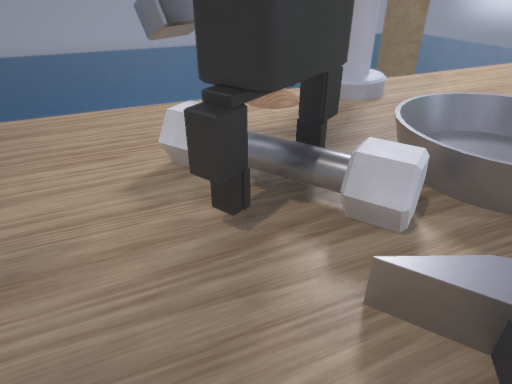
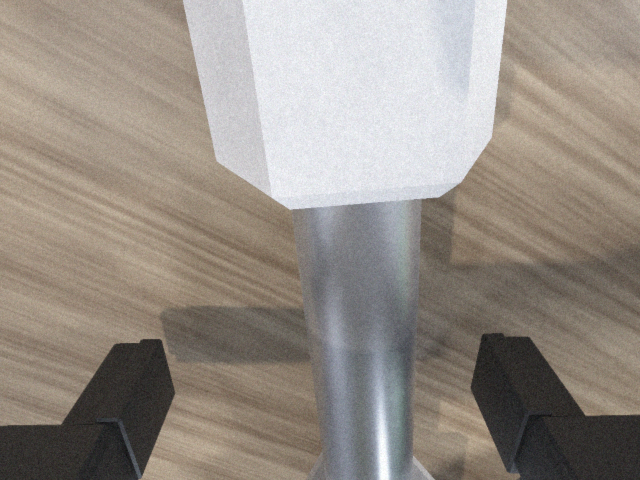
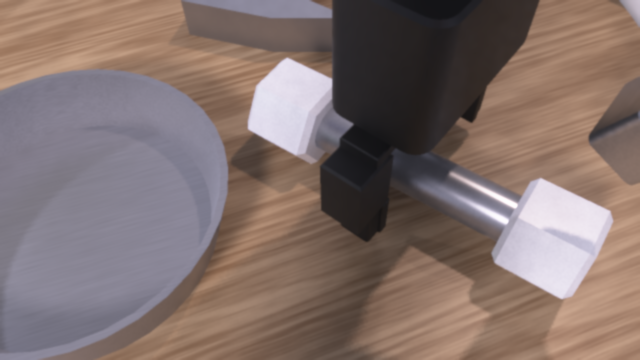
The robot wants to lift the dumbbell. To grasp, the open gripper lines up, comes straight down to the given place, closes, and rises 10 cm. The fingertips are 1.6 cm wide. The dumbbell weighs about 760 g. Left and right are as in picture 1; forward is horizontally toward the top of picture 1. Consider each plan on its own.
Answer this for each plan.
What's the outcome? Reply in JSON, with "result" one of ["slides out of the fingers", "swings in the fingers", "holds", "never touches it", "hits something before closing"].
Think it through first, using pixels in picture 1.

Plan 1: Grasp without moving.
Open fingertips: (237, 200) and (306, 153)
Their height above the table: 1.3 cm
Way in: clear.
The fingers overlap it by 2.0 cm from their tips.
Width at the pads: 2.3 cm
Once gripped, the pads press on it head-on.
Weight: about 760 g
Center of mass: (278, 156), 0.5 cm horizontally from the middle of where it's gripped
The pads can hold that.
Answer: {"result": "holds"}

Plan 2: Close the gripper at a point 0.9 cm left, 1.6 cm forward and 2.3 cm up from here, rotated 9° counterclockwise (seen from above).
Open fingertips: (230, 153) and (286, 113)
Their height above the table: 3.7 cm
Way in: clear.
Between the pads: nothing. They close 0.4 cm short of it.
Answer: {"result": "never touches it"}
